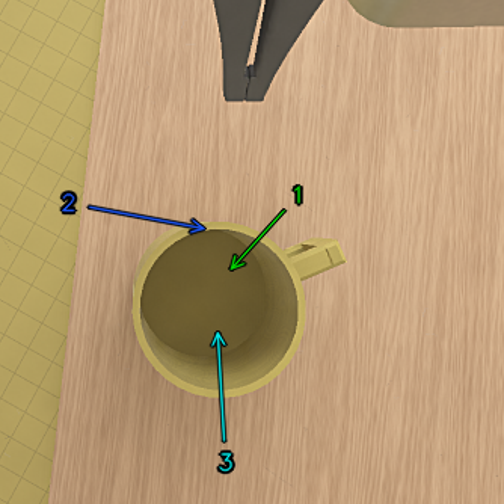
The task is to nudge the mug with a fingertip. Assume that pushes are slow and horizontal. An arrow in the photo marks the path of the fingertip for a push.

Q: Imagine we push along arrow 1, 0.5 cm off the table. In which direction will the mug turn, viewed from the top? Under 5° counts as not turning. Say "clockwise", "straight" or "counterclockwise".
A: straight
